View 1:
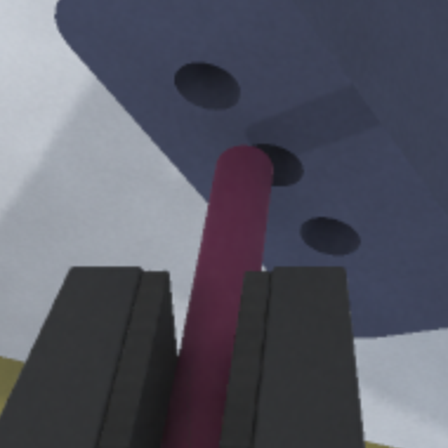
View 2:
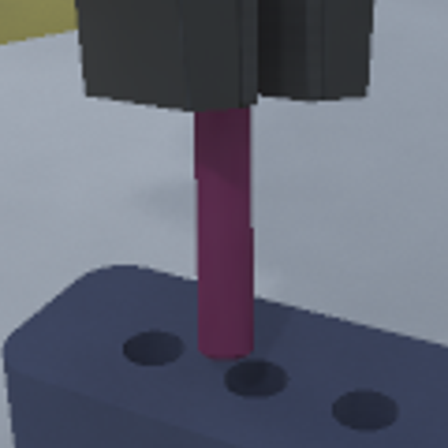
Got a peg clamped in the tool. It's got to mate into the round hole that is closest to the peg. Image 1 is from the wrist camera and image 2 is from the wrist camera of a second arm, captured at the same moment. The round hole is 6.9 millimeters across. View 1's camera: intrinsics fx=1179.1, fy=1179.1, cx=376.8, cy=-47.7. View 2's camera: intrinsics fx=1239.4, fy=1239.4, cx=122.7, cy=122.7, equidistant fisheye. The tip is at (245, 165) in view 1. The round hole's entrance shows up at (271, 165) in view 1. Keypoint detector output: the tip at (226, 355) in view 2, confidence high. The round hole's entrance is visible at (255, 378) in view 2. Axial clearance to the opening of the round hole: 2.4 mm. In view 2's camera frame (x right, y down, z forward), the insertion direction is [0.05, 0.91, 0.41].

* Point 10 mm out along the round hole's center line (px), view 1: (247, 244)
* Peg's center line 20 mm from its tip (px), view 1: (223, 299)
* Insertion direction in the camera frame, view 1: [0.18, -0.64, 0.74]
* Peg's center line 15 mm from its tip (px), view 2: (224, 214)
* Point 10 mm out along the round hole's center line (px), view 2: (256, 298)
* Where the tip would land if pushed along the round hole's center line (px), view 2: (226, 373)
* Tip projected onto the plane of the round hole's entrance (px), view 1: (251, 147)

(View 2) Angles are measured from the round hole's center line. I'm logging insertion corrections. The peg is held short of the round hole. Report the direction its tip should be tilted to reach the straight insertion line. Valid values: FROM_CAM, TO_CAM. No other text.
FROM_CAM

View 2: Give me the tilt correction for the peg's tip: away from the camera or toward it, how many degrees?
Away from the camera, 19.3°

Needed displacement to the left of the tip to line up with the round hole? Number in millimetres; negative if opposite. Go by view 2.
-3

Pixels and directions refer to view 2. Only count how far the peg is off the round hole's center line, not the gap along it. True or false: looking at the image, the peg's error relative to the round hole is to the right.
False

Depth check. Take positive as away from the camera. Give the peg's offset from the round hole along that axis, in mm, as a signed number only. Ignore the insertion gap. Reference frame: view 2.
+1

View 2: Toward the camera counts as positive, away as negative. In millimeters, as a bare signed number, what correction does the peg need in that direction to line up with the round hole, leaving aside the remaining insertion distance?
1

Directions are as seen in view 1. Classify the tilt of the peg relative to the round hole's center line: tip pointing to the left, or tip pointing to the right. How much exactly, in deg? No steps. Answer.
5.9° left

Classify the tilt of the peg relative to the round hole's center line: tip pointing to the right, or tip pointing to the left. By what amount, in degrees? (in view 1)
5.9° left
